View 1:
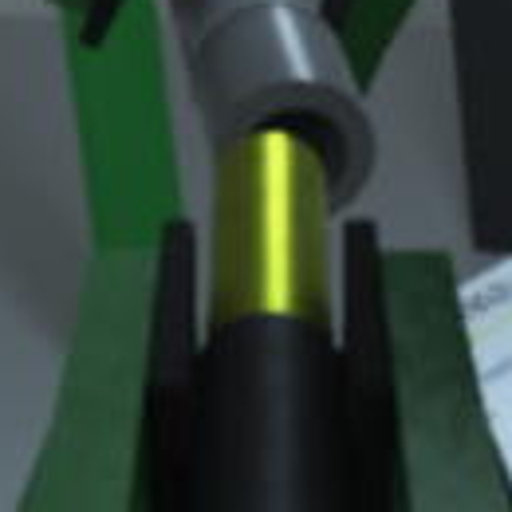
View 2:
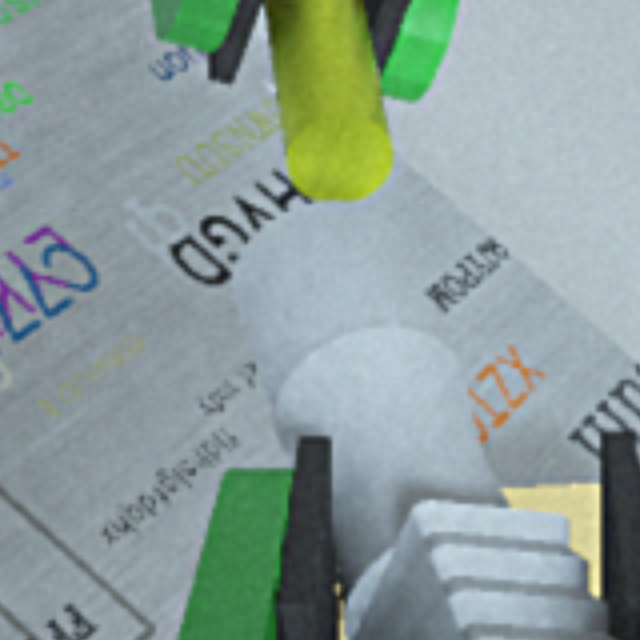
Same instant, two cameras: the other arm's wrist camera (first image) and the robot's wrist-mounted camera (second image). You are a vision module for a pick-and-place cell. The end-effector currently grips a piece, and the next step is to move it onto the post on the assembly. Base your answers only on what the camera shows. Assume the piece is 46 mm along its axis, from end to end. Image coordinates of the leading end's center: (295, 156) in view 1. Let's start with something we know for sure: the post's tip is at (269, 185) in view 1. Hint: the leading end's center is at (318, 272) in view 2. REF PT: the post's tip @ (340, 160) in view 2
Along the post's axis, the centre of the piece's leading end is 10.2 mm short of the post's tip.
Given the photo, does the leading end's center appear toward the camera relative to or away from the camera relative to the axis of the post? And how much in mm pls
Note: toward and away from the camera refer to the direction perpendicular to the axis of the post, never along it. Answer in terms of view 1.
Away, 2 mm
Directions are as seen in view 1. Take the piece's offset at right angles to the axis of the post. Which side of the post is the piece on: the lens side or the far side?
the far side
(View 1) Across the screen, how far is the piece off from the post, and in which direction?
2 mm to the right
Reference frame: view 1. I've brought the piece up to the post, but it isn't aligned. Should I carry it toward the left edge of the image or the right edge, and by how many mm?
The left edge, 2 mm
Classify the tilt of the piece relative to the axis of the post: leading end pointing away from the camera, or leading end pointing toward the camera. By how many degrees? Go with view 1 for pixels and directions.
Away, 3°
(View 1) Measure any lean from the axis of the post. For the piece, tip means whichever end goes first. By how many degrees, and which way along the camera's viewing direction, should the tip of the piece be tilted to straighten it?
3° toward the camera
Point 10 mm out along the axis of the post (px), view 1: (268, 126)
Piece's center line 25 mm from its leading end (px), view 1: (249, 19)
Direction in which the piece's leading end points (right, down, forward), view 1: [0.10, 0.45, -0.89]
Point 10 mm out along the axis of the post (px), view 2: (356, 249)
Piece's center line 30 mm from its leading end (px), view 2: (446, 594)
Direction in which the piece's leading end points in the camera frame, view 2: [-0.25, -0.61, 0.75]
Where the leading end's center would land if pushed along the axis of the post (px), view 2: (303, 181)
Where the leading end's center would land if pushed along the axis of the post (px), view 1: (296, 217)
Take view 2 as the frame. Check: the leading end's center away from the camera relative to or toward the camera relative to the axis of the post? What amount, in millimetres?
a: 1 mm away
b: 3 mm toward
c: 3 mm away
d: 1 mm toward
a
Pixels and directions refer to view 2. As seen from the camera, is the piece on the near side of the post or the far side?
far
